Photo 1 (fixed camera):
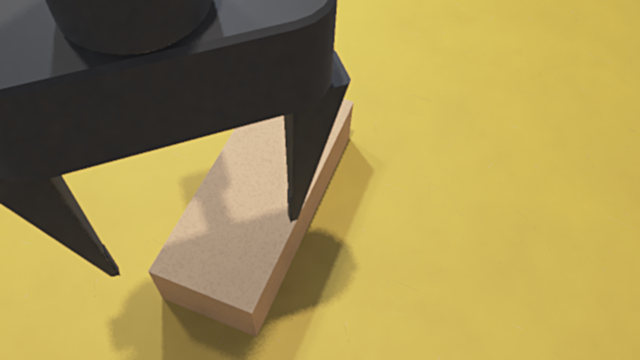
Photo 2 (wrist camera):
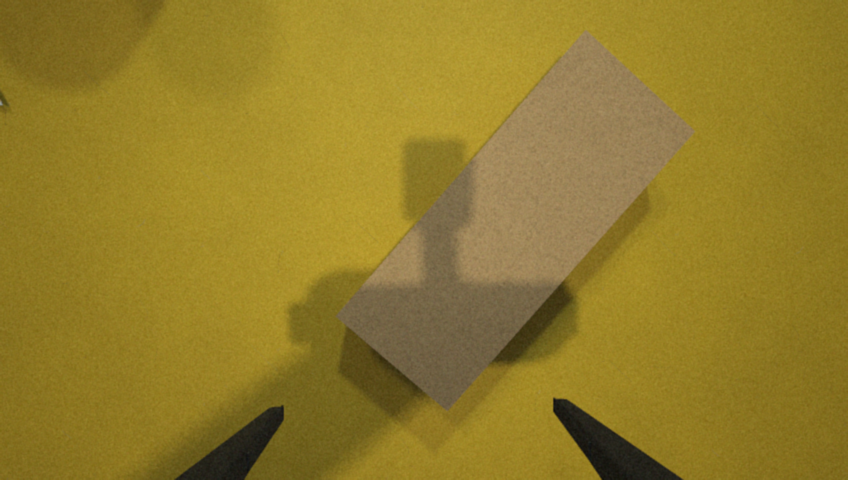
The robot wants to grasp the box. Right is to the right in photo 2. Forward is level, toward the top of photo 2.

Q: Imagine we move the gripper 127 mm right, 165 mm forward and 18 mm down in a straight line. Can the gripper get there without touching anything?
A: Yes
